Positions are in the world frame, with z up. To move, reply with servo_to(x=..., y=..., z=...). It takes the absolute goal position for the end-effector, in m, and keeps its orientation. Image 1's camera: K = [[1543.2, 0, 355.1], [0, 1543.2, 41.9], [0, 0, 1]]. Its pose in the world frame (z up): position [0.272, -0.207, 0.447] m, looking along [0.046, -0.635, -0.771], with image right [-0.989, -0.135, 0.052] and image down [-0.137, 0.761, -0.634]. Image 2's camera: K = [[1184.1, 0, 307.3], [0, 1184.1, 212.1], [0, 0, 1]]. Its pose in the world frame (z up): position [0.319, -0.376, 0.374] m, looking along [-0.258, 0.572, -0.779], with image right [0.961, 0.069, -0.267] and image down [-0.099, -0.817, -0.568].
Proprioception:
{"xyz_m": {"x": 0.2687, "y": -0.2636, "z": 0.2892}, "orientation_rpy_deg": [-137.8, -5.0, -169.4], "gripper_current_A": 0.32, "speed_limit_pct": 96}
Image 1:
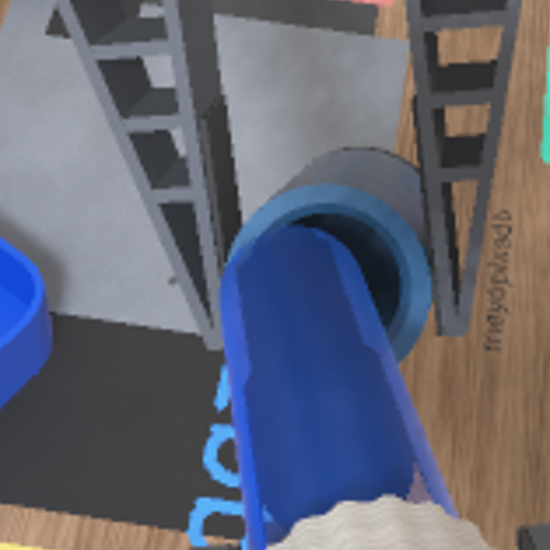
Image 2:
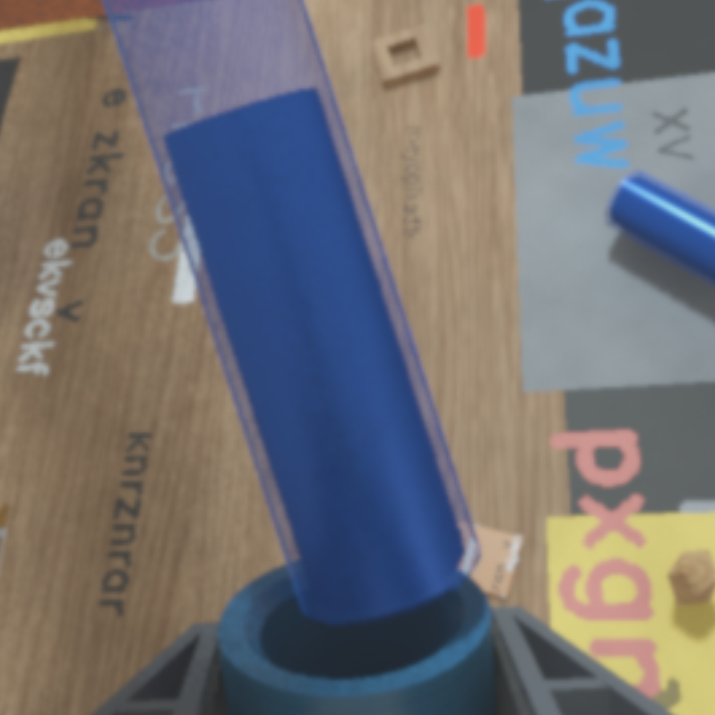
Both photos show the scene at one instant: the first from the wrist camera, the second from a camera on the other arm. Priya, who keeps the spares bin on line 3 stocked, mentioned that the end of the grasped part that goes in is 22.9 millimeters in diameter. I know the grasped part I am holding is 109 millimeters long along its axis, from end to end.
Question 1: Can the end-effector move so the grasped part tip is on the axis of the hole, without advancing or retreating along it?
servo_to(x=0.2636, y=-0.2642, z=0.2901)
